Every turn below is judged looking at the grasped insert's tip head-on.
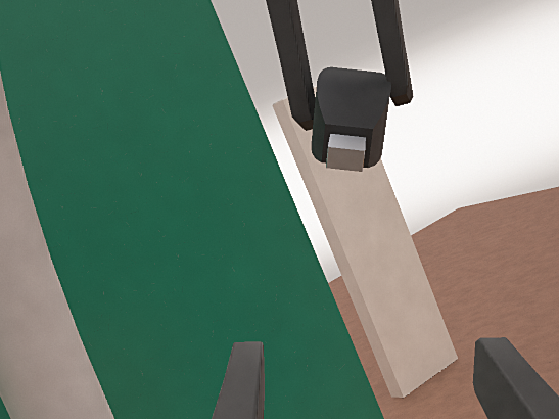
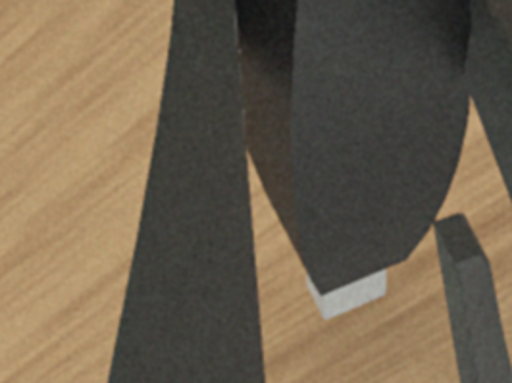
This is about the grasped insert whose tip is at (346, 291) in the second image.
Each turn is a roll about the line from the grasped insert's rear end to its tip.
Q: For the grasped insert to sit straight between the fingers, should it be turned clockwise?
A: no
